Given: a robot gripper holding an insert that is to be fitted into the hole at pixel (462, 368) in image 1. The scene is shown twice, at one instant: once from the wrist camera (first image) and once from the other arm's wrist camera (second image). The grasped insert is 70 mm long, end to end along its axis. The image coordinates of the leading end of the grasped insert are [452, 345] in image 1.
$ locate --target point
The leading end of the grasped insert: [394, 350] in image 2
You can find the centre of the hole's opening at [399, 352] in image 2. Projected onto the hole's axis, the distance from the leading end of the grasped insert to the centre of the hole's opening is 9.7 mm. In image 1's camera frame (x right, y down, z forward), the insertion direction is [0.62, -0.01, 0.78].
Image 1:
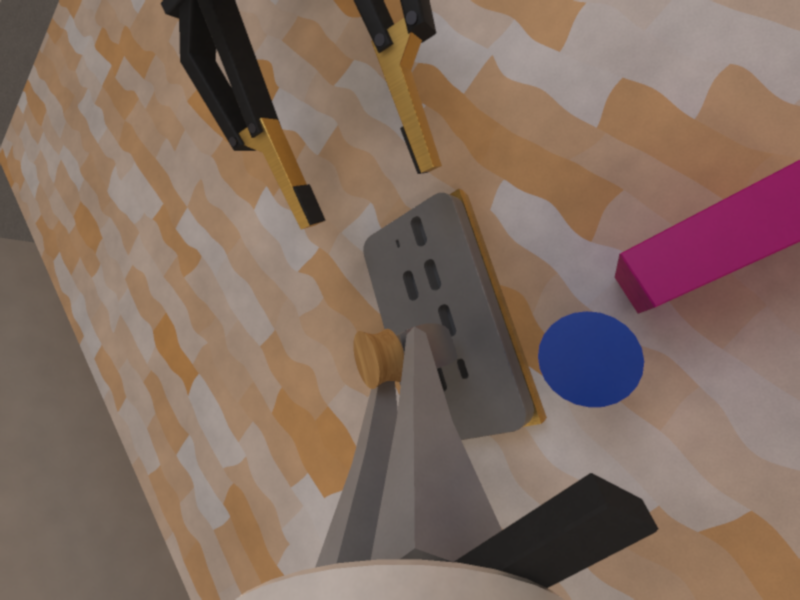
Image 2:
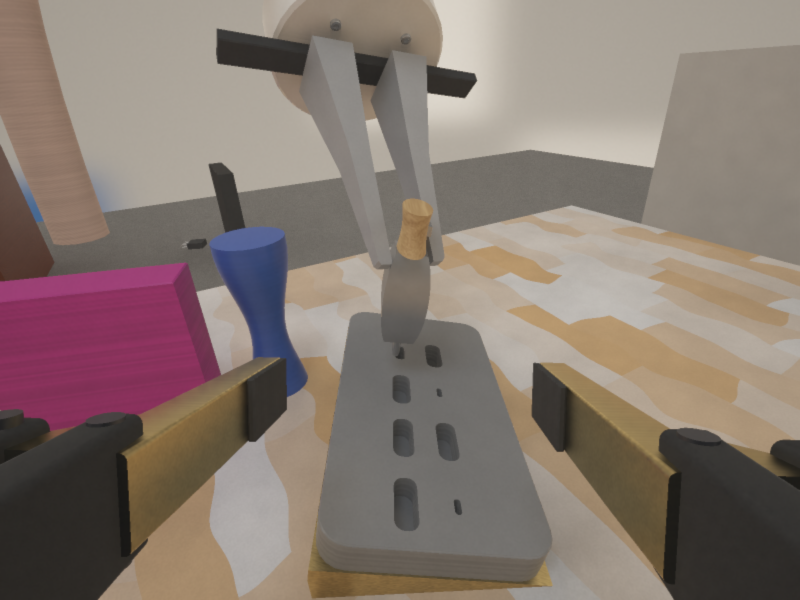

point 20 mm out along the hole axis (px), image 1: [443, 374]
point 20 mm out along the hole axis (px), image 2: [405, 318]
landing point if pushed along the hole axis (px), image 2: [392, 367]
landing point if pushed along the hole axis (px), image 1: [460, 343]
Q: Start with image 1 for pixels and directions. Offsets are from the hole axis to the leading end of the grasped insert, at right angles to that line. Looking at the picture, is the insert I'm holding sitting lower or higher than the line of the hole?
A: higher
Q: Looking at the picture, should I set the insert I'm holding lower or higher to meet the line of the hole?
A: lower
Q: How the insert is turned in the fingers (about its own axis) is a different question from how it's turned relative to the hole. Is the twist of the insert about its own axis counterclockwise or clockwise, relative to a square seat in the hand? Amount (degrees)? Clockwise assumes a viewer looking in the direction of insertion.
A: clockwise, 23°
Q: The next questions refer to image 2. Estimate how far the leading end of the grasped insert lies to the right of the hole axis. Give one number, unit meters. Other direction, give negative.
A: -0.0025
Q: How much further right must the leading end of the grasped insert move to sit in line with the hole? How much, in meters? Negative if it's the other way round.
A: 0.0025
